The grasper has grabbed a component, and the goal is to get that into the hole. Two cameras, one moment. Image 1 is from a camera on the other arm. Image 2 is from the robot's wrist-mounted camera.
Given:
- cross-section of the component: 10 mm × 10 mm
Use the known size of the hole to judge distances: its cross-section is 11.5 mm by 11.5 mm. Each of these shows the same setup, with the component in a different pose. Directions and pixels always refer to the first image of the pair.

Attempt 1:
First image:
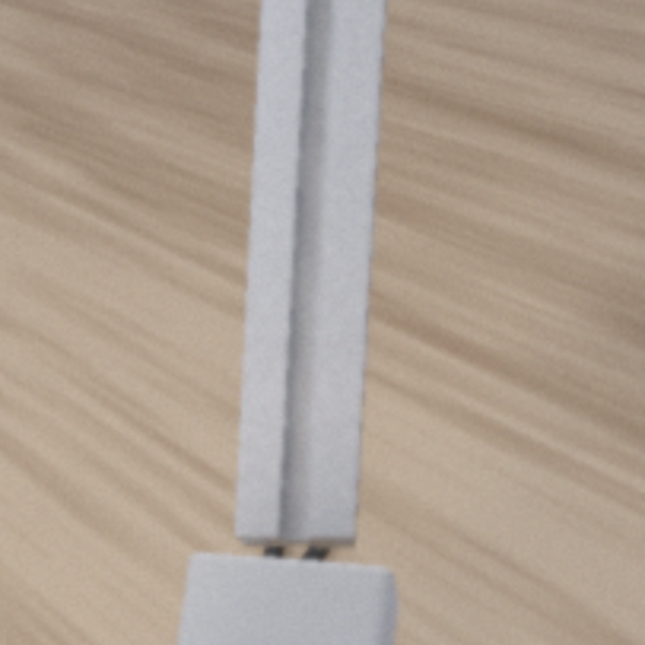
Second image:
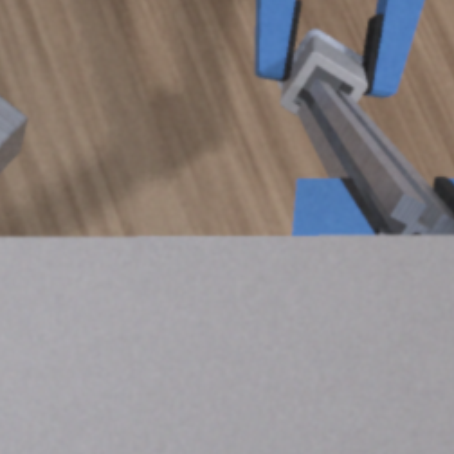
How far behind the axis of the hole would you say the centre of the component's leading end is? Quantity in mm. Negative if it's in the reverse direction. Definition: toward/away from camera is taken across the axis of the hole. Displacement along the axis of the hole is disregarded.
+1.3

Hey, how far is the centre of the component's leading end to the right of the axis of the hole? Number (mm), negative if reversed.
-0.6

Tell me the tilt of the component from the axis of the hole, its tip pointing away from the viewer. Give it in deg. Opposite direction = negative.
+7

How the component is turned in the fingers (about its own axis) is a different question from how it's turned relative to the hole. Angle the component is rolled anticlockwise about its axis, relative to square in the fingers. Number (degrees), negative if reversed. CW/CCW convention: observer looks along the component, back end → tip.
-28

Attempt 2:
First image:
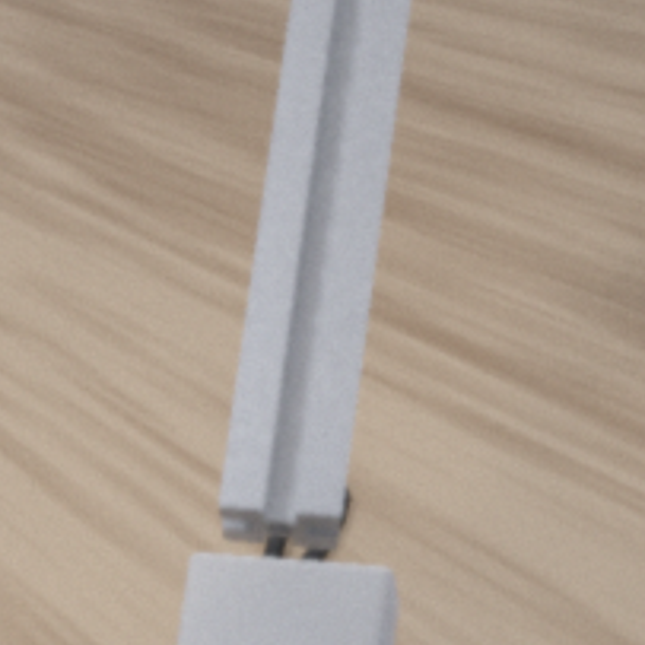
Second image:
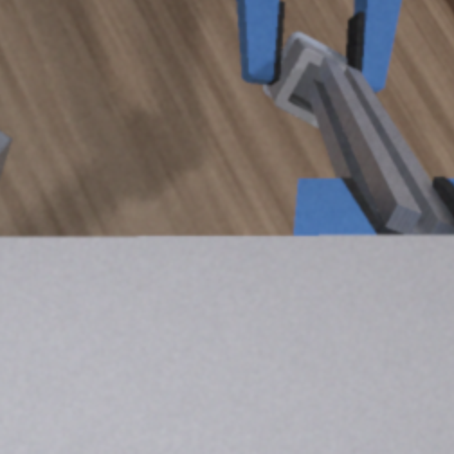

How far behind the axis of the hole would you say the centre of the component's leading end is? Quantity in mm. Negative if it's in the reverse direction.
-4.0

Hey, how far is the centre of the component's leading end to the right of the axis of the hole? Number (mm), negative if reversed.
-2.2

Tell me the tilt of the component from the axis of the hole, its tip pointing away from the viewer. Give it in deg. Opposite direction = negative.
-4

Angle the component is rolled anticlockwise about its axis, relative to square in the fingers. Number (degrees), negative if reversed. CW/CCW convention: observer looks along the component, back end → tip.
-22

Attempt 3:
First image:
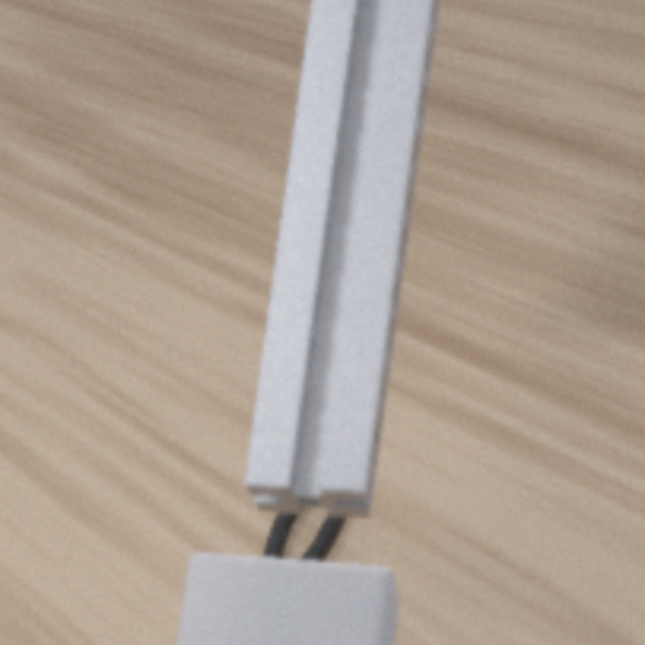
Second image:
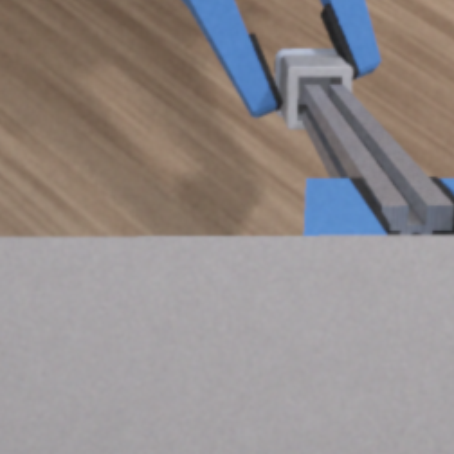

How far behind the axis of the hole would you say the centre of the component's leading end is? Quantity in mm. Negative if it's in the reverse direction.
0.0

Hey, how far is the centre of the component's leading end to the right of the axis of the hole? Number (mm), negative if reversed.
0.0

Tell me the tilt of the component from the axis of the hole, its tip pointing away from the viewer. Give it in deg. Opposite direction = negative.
0

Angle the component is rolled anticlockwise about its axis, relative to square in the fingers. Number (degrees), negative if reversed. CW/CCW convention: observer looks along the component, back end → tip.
0
